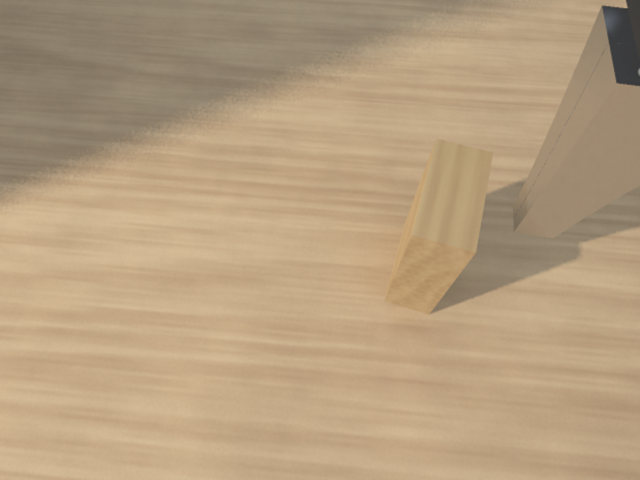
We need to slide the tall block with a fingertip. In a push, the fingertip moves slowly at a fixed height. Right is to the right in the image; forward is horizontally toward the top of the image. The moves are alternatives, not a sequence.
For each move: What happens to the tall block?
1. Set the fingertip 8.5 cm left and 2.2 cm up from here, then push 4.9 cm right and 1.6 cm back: It starts to tip over.
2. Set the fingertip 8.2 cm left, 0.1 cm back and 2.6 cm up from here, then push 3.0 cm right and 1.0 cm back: It starts to tip over.
